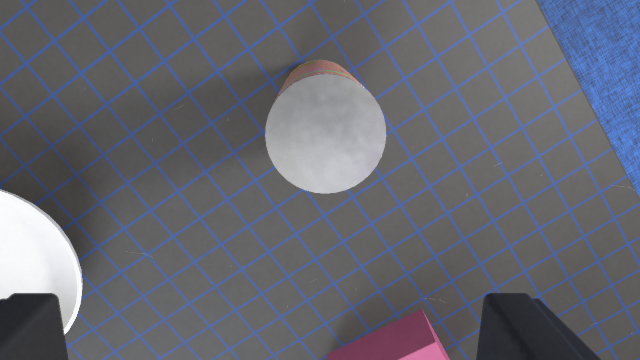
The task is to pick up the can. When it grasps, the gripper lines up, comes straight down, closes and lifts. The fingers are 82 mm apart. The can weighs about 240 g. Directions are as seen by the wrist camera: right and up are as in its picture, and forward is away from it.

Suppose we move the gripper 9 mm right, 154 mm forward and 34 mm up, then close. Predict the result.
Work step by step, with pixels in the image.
Open fingertips: (240, 171) and (398, 172)
Their height above the table: 100 mm
Way in: clear.
The fingers overlap it by 34 mm from their tips.
They only catch its edge, so the first finger pushes it aside.
Answer: A finger catches its edge, and pushes it aside.

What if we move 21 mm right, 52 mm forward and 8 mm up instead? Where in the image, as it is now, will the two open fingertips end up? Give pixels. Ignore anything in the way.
(225, 250) and (492, 251)

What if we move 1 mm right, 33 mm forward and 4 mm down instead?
(134, 304) and (441, 304)
